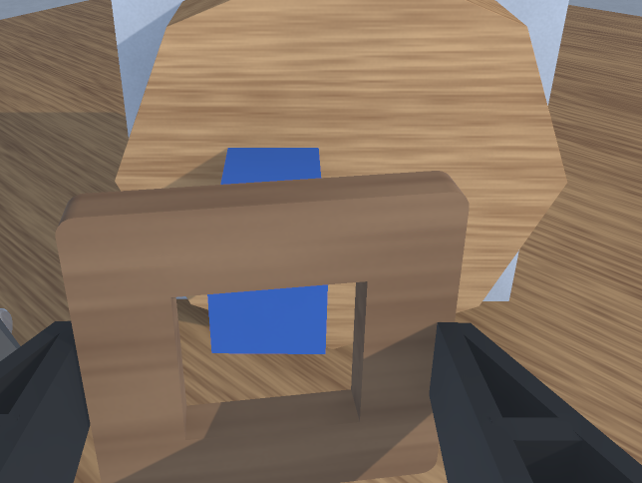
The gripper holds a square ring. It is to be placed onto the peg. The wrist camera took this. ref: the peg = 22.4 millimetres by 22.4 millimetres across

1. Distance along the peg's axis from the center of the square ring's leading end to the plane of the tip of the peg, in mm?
28 mm
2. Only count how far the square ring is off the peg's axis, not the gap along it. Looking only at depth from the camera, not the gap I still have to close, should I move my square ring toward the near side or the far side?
Toward the far side.
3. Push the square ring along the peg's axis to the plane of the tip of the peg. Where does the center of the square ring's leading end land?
(273, 212)
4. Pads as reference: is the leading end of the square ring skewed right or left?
left
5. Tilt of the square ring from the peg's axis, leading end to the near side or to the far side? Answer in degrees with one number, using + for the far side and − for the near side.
+2
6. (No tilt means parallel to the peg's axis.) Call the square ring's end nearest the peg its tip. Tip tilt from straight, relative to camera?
2° away from the camera.
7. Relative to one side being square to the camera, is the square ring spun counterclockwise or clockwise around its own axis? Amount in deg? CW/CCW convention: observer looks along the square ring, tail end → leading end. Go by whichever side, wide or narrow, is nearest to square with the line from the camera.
5 degrees clockwise
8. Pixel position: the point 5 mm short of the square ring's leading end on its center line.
(272, 362)
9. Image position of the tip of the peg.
(267, 310)
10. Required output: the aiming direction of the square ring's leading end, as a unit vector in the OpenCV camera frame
[-0.11, -0.39, 0.92]
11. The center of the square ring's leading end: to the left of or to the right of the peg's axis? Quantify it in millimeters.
0 mm
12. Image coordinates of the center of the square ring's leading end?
(268, 333)
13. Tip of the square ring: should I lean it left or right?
Right.
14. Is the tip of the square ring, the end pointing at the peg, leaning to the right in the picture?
No
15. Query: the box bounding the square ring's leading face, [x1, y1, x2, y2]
[63, 168, 453, 472]
